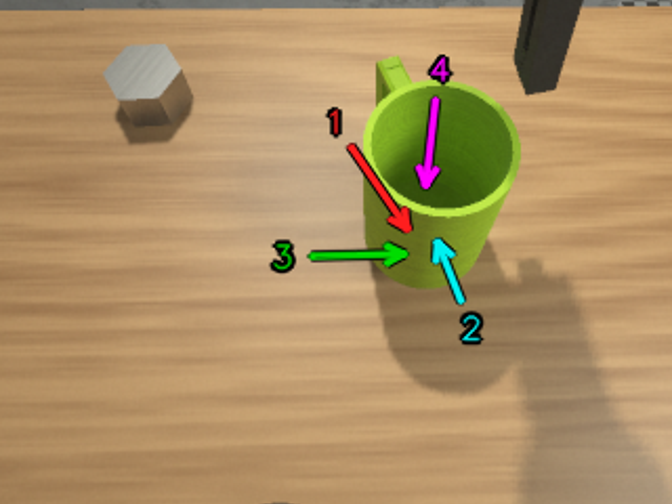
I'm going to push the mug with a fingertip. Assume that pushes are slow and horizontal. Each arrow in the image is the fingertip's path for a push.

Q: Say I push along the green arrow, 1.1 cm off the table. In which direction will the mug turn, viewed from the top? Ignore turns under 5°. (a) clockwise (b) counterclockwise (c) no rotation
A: b
